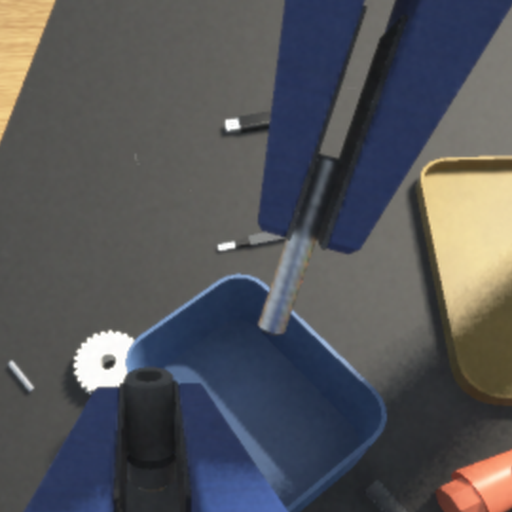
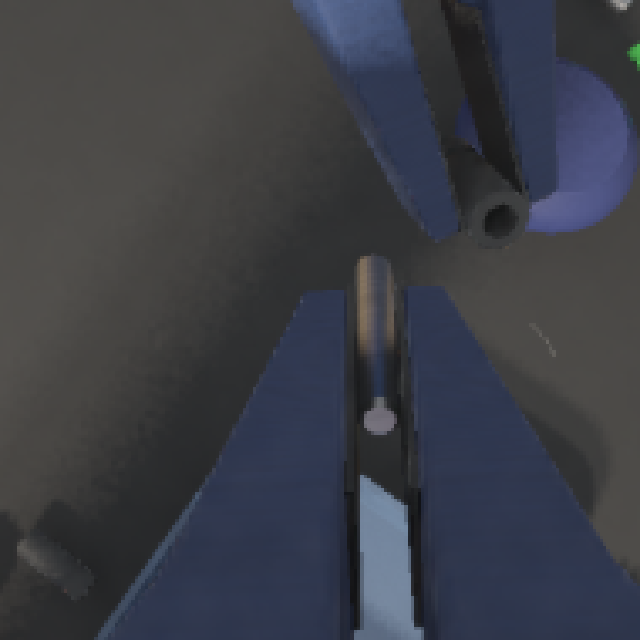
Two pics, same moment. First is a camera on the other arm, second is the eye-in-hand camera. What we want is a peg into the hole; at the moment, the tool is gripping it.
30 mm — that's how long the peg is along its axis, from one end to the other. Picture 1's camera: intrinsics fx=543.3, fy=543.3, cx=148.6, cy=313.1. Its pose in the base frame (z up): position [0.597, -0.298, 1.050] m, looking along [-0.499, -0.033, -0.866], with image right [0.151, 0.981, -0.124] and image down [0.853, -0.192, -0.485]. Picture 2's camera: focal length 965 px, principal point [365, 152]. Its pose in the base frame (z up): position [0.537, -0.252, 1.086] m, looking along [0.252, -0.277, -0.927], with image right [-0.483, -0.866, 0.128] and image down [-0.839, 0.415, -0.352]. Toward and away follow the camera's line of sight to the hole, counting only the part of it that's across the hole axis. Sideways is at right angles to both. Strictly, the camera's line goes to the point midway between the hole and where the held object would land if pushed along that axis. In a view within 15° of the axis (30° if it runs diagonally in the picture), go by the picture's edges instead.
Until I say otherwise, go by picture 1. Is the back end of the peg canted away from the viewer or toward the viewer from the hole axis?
Toward

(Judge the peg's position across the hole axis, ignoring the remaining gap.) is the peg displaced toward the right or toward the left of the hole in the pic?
toward the right

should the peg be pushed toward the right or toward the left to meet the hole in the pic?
toward the left

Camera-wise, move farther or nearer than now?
Farther

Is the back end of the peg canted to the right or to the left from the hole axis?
Right

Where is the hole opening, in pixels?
[148, 375]

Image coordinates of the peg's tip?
[270, 331]

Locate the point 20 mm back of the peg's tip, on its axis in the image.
[307, 219]

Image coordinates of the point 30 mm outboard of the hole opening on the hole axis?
[143, 219]

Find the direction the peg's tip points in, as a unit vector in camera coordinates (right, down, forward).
[-0.23, 0.91, 0.34]

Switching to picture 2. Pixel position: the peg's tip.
[373, 267]

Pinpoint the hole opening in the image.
[500, 221]

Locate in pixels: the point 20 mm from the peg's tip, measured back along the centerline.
[377, 360]

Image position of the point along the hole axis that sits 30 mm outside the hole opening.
[601, 334]

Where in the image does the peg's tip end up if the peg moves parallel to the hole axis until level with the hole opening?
[351, 229]

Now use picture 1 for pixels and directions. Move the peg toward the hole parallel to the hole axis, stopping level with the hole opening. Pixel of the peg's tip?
[268, 389]
